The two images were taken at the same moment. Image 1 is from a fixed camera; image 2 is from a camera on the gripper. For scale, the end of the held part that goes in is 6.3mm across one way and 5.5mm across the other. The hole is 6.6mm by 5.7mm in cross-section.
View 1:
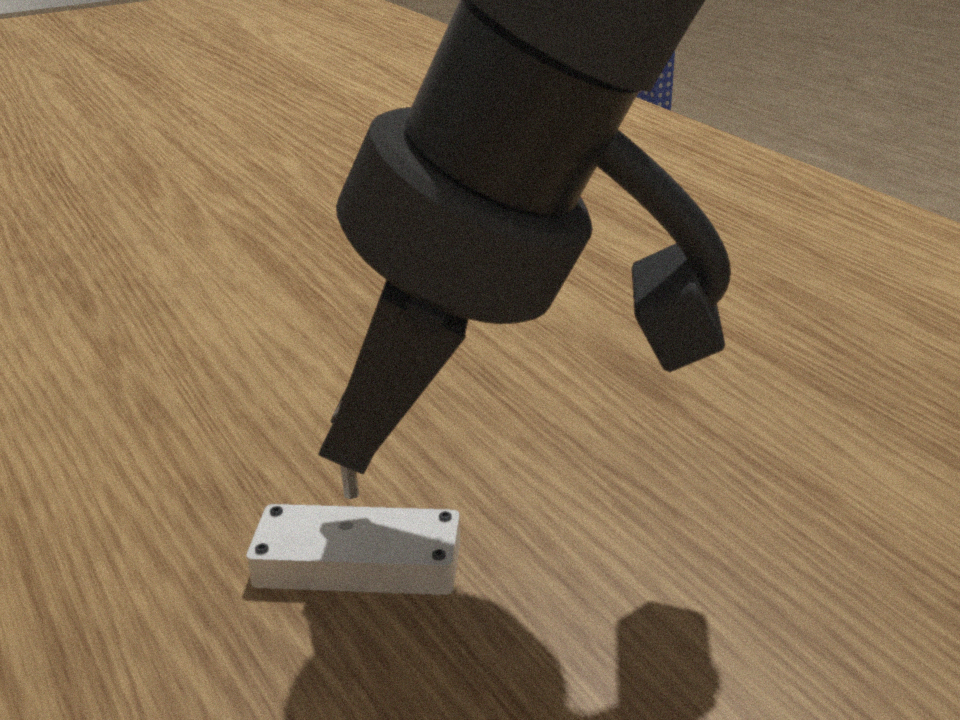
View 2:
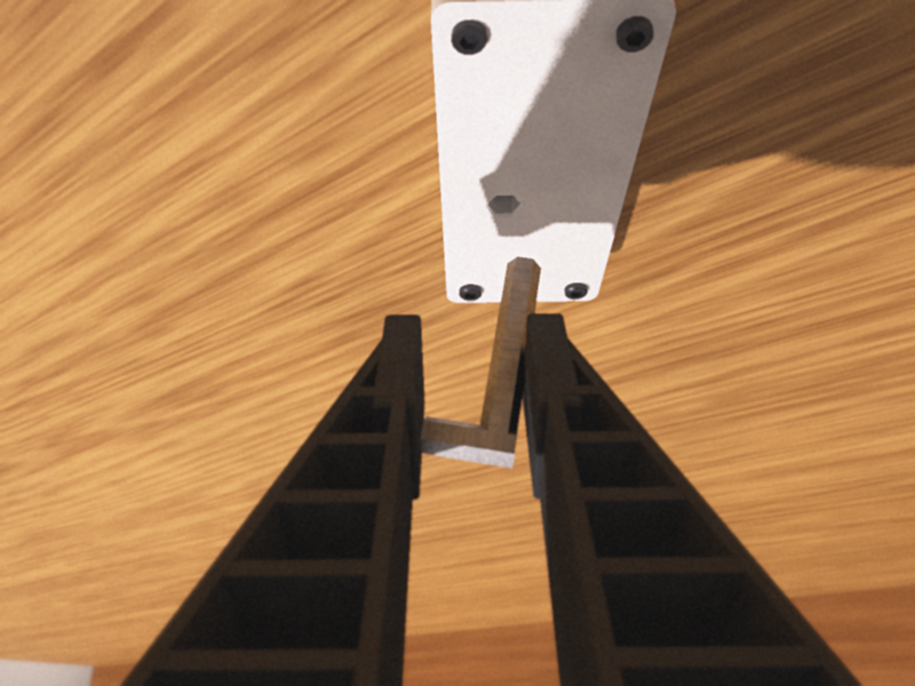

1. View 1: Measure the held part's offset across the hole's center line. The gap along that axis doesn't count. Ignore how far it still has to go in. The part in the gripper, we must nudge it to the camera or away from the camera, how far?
Away from the camera, 3.9 mm.
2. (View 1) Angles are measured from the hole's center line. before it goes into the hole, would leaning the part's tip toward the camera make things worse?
yes
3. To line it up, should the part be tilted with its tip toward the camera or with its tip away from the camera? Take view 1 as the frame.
Tilt it 11° with its tip away from the camera.
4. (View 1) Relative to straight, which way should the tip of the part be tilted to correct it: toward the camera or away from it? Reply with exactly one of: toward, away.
away
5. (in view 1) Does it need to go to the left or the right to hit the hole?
left
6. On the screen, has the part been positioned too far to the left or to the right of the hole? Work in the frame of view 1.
It has been positioned too far to the right.
